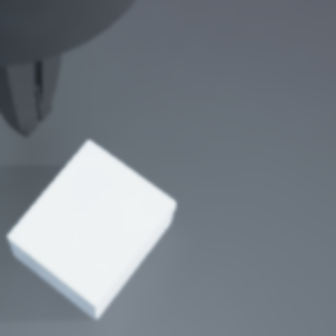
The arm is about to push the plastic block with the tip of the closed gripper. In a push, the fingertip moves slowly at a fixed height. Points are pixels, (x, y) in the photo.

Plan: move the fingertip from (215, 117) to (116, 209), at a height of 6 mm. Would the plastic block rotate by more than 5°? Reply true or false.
false
